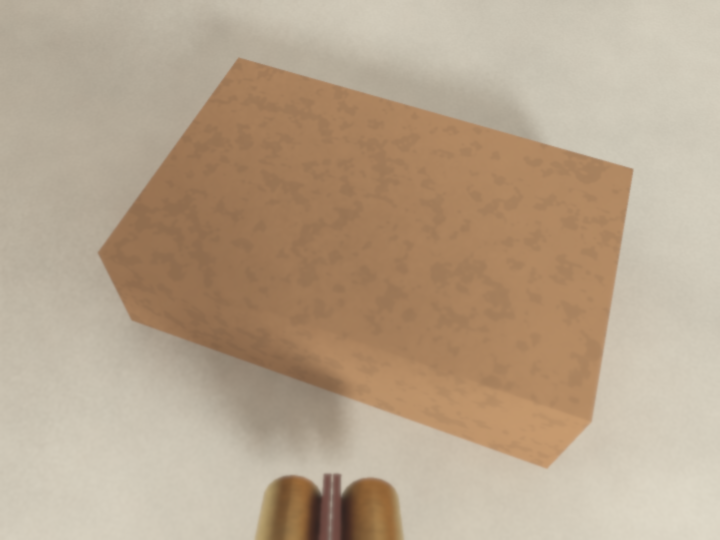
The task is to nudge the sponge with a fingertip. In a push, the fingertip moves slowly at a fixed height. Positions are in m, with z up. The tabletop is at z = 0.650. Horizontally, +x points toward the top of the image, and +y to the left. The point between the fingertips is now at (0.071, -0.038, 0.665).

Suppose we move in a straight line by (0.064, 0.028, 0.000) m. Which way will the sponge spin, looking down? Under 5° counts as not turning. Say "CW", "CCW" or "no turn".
CW

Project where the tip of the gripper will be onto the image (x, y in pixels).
(208, 204)

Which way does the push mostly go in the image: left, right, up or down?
up

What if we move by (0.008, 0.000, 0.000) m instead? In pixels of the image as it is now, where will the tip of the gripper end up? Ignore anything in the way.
(330, 462)

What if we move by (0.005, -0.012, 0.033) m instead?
(432, 405)
